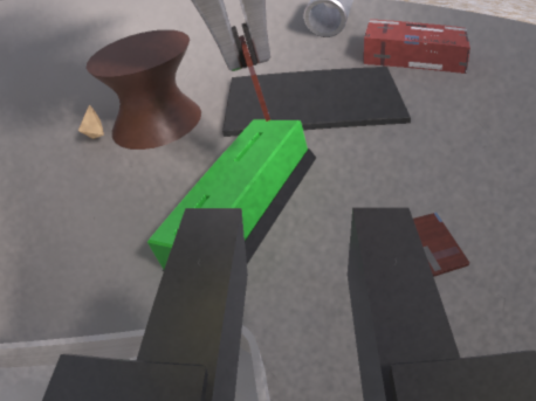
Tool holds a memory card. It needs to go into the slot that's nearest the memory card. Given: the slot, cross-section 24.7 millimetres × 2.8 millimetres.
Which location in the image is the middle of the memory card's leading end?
[264, 109]
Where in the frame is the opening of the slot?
[248, 146]
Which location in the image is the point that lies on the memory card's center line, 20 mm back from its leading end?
[251, 68]
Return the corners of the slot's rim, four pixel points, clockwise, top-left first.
[258, 132], [263, 132], [238, 161], [233, 160]
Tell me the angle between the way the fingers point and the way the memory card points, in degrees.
2
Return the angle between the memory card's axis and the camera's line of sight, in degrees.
64
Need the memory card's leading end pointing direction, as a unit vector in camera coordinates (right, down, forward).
[0.22, 0.76, 0.62]
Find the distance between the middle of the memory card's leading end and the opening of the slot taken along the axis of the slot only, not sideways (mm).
20.8
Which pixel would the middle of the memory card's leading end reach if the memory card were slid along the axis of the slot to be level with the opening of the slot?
[276, 148]
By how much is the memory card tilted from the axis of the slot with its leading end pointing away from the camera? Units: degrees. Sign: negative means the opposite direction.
+1
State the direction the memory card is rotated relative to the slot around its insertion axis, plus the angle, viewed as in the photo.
counterclockwise, 36°
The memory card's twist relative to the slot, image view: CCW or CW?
CCW
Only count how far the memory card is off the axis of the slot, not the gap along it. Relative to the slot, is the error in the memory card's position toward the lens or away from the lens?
Toward the lens
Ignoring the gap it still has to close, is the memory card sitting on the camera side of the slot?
Yes
